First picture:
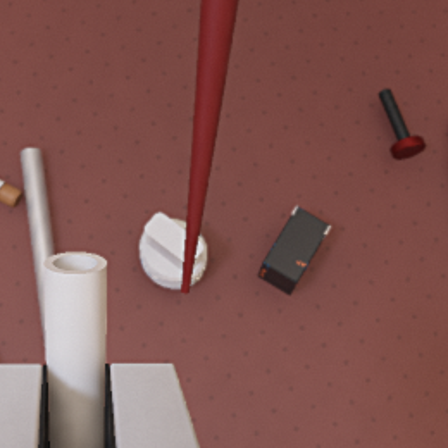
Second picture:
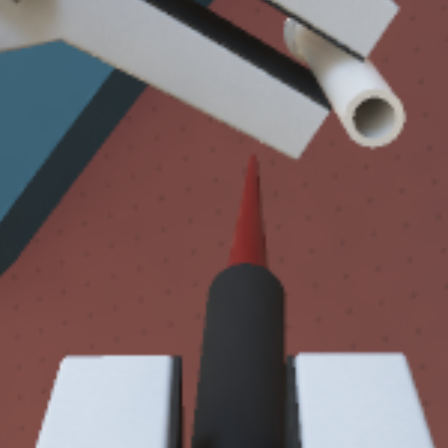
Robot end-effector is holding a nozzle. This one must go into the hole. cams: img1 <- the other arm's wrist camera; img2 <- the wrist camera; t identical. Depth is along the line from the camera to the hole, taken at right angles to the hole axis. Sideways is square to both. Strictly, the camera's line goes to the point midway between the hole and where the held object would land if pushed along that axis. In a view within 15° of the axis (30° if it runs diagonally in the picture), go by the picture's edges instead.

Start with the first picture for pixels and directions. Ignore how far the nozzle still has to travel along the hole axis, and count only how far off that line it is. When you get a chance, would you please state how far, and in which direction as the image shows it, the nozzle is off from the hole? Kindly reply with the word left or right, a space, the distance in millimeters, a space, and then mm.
right 13.9 mm
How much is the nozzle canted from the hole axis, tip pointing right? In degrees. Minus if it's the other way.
-4
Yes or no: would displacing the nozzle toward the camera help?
No
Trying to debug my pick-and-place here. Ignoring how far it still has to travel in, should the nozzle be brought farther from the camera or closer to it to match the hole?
Farther
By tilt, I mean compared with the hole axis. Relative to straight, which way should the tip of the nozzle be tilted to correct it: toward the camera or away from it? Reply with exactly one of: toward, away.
toward
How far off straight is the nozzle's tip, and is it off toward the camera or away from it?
6°, away from the camera
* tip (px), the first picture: [185, 291]
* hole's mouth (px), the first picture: [75, 262]
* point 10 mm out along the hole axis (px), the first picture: [74, 190]
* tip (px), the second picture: [253, 157]
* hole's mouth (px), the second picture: [374, 118]
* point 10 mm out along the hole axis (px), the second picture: [388, 139]
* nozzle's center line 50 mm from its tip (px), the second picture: [246, 297]
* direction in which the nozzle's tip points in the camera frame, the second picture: [0.03, -0.48, 0.87]
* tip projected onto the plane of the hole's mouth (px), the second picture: [253, 156]
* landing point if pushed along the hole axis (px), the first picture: [184, 294]
